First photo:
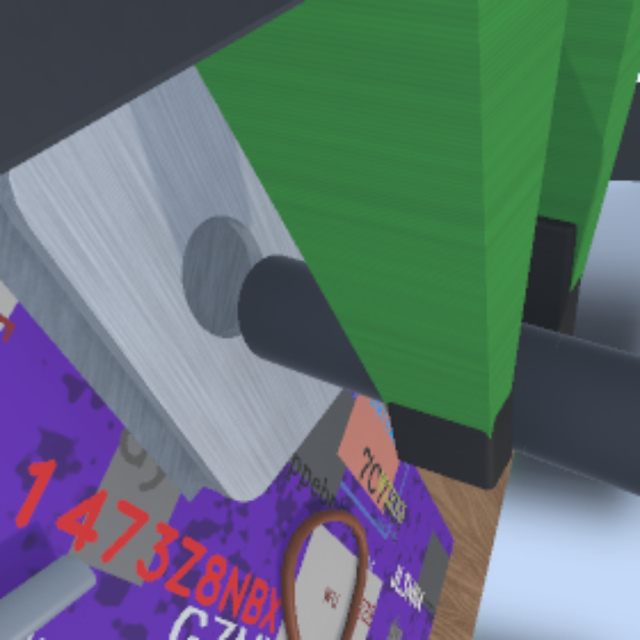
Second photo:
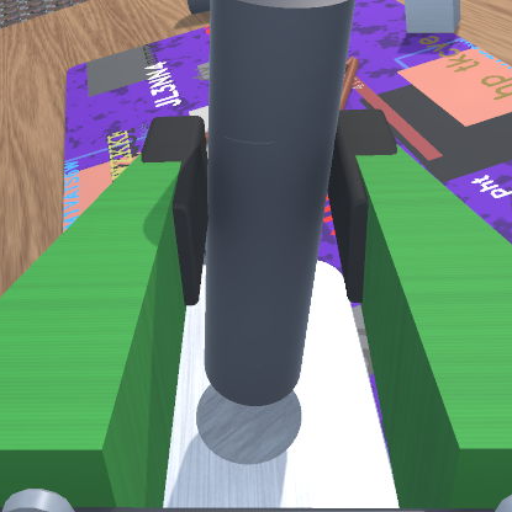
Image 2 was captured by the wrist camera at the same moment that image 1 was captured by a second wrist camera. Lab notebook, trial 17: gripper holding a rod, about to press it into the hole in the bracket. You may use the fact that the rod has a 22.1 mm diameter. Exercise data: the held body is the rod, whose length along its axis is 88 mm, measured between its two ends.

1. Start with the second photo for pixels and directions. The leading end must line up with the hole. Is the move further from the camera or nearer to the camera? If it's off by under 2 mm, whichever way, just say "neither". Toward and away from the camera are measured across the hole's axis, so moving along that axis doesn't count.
Nearer
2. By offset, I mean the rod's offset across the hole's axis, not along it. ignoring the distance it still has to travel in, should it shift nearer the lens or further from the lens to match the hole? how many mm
nearer the lens, 3.6 mm
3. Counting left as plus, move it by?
1.7 mm
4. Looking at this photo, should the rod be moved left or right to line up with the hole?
It should be moved left.
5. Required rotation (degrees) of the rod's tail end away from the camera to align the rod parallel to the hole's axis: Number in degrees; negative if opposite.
1
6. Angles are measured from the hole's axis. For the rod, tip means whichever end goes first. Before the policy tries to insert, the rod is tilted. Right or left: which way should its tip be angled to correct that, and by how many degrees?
Right, 5 degrees
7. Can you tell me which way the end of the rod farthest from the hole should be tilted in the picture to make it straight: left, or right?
Left
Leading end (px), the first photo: [277, 310]
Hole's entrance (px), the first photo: [227, 279]
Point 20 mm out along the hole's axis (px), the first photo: [302, 296]
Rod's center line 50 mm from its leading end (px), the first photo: [476, 374]
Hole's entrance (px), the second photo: [248, 413]
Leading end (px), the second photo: [252, 363]
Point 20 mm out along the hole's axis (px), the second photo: [244, 356]
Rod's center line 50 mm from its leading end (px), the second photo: [267, 185]
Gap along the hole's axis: 13.0 mm
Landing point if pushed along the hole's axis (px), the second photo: [254, 398]
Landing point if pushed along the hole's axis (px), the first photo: [230, 298]
